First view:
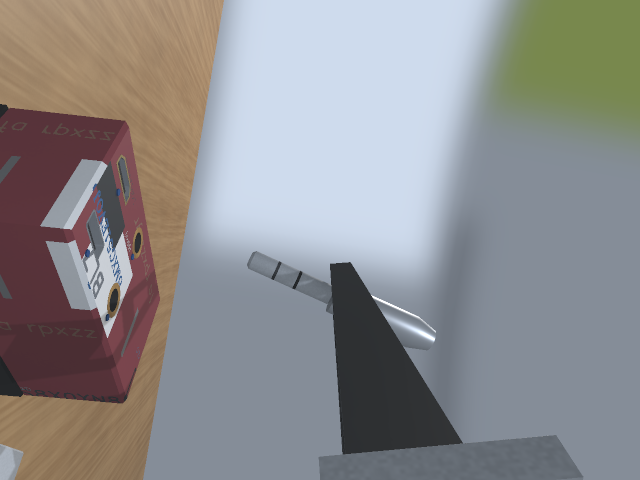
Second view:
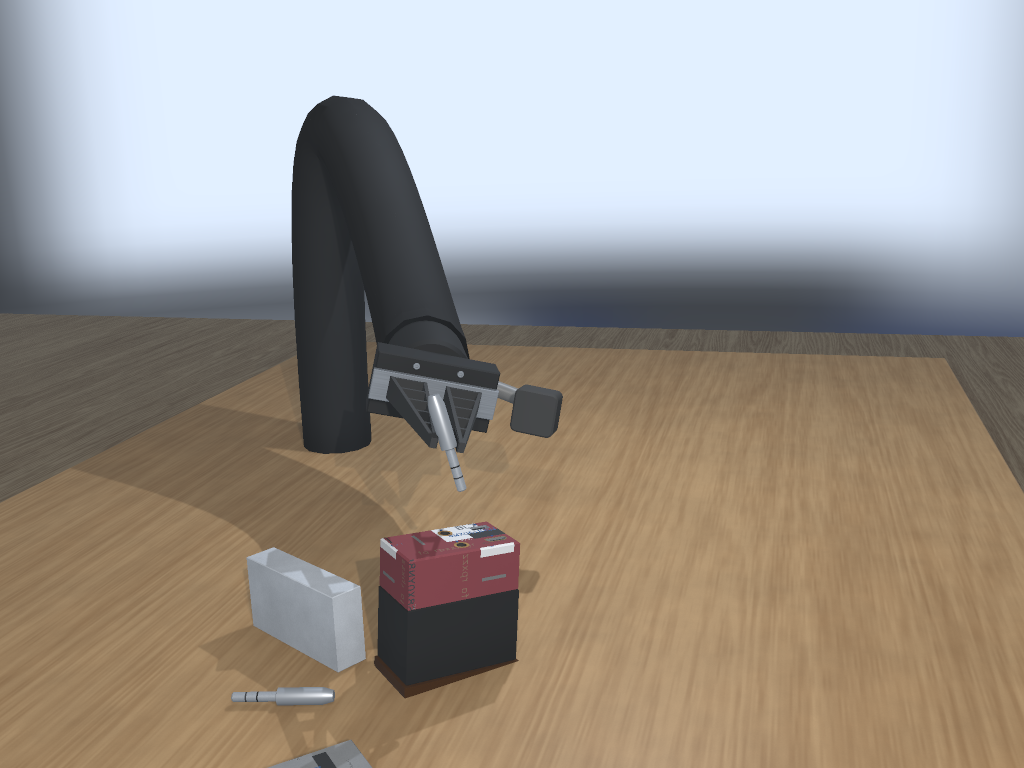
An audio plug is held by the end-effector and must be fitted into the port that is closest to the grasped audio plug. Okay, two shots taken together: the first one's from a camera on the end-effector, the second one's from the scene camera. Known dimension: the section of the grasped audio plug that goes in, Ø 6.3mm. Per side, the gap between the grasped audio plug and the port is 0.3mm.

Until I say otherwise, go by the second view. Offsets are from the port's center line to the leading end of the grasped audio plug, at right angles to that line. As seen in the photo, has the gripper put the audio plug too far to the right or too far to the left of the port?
It has put it too far to the left.
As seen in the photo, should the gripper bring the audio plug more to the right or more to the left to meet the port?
It should bring it more to the right.
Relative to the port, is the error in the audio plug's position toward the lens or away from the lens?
Away from the lens
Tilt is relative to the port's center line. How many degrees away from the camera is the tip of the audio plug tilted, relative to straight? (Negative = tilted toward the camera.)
-4°
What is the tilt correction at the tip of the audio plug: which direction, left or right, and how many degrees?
Left, 18°
